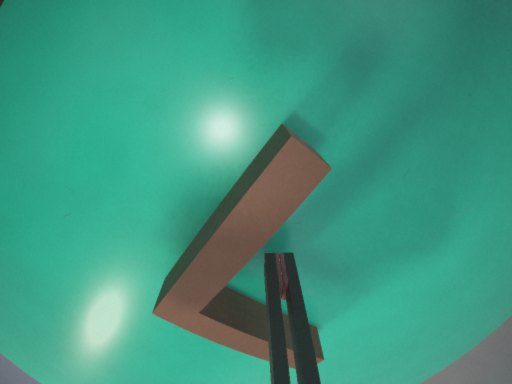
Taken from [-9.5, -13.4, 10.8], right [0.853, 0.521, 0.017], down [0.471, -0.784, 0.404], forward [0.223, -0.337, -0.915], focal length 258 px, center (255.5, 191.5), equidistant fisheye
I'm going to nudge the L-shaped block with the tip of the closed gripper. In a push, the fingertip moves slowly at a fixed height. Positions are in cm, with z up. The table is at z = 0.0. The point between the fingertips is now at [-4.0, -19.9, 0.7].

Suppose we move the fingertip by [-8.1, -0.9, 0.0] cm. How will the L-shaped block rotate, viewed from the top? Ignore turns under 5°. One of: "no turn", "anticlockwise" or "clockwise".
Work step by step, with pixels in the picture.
The push goes from [278, 261] to [123, 200].
In the picture, it goes mostly left.
The center of mass is at [242, 289]. Projected to the push's height, it's at [243, 280].
The push's line passes above the center of mass.
Pushing left, above the center of mass, turns it counterclockwise.
Answer: anticlockwise
